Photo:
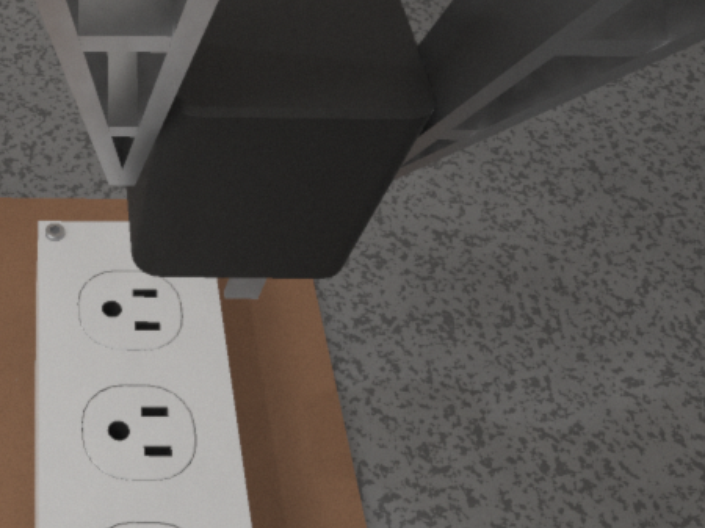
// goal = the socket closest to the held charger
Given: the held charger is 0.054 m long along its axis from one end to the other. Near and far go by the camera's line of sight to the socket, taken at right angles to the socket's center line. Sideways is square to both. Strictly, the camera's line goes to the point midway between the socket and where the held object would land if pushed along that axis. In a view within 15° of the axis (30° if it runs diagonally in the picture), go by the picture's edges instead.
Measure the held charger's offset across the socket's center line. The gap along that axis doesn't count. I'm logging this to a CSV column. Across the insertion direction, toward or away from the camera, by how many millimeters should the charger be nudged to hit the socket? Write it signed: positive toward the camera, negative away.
-5
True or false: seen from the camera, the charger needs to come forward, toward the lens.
False
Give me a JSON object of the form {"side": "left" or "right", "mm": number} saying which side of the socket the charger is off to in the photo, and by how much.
{"side": "right", "mm": 4}
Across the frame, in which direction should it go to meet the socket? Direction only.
left
